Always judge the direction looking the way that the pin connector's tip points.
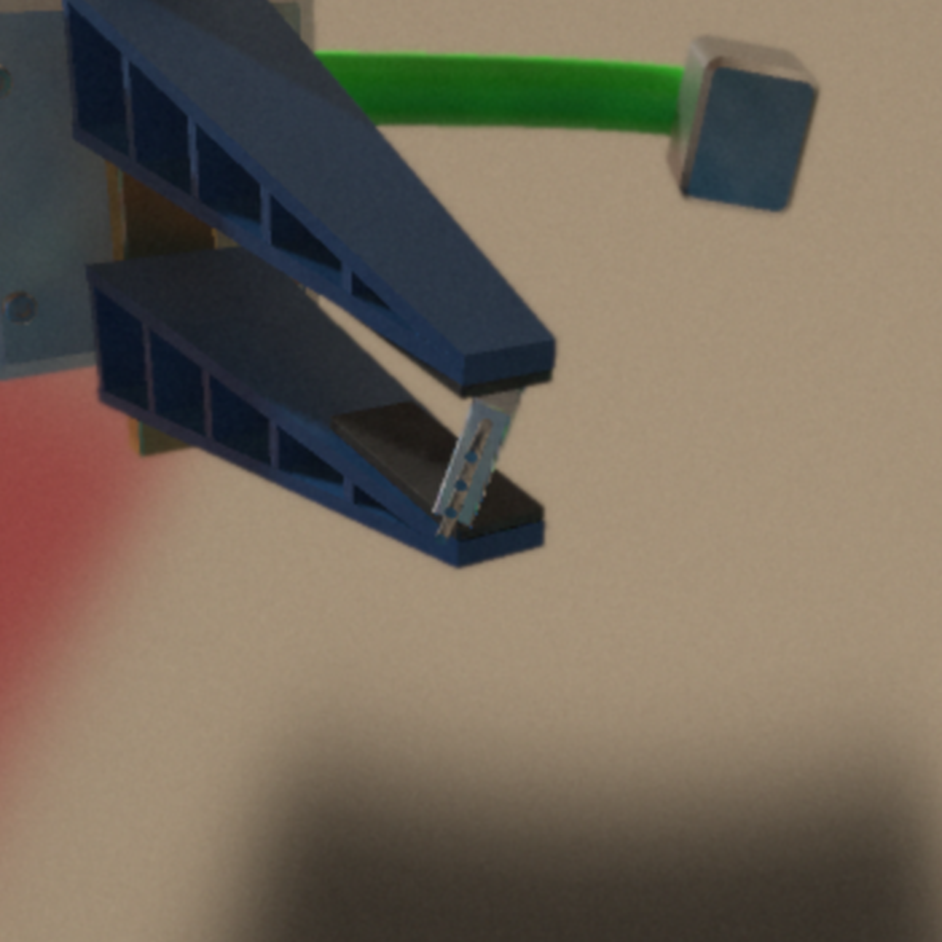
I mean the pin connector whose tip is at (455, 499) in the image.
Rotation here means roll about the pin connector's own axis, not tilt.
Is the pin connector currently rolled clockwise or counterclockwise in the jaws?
Counterclockwise
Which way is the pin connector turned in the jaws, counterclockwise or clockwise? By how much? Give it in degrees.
Counterclockwise, 16°
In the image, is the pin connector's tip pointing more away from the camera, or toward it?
Toward
